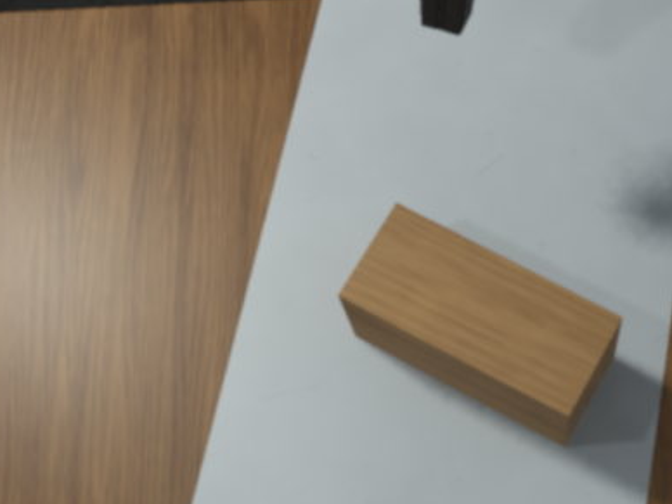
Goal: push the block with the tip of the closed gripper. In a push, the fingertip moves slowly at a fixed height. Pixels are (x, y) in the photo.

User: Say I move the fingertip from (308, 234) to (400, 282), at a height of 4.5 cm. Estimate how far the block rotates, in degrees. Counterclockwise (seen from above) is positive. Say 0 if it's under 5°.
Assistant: 0
